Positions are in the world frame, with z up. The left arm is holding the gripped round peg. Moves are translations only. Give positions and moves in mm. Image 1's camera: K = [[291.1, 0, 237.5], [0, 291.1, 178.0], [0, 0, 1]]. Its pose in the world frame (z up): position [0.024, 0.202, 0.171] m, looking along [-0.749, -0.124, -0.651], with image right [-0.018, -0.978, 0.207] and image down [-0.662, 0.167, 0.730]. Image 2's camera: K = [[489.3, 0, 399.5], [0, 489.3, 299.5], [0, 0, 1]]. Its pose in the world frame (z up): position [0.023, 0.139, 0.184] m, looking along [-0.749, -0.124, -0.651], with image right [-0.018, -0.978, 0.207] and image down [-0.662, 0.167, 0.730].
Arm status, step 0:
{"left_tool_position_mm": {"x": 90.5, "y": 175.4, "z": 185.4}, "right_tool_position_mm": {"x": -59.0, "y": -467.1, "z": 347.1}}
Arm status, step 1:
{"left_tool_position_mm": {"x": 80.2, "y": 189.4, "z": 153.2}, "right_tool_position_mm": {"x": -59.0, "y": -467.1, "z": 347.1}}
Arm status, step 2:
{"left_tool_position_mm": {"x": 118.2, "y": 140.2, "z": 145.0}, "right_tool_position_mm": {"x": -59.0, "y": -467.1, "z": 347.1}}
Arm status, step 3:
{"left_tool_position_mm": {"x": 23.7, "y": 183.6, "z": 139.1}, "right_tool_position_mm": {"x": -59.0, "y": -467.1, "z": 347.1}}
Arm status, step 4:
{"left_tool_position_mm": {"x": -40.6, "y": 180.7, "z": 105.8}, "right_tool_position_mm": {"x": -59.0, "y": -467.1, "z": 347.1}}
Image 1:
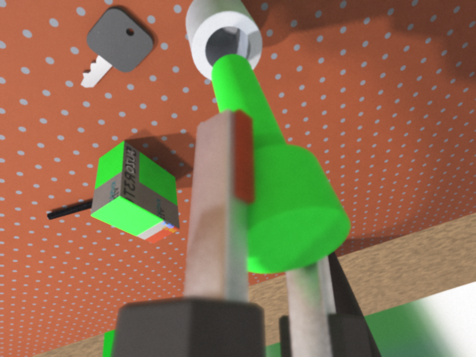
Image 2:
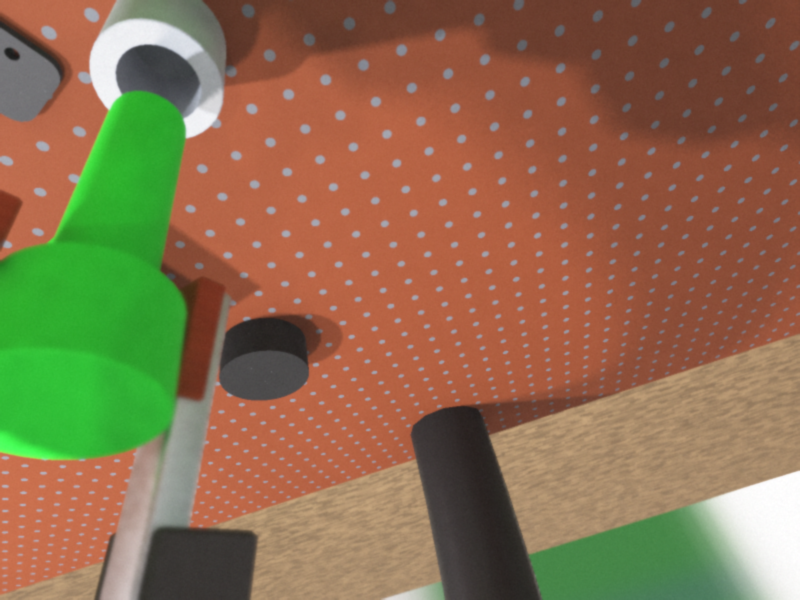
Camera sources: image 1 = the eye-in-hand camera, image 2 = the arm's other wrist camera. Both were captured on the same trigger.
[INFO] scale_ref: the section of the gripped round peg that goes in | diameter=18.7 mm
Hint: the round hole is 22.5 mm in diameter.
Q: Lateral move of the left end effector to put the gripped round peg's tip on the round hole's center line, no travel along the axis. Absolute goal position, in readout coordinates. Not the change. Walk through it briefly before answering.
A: Now at {"x": -40.6, "y": 180.7, "z": 105.8}
Move by {"x": 2.6, "y": -1.8, "z": 0.0}
x: -40.6 + 2.6 = -38.0
y: 180.7 - 1.8 = 178.9
z: 105.8 + 0.0 = 105.8
Final answer: {"x": -38.0, "y": 178.9, "z": 105.8}
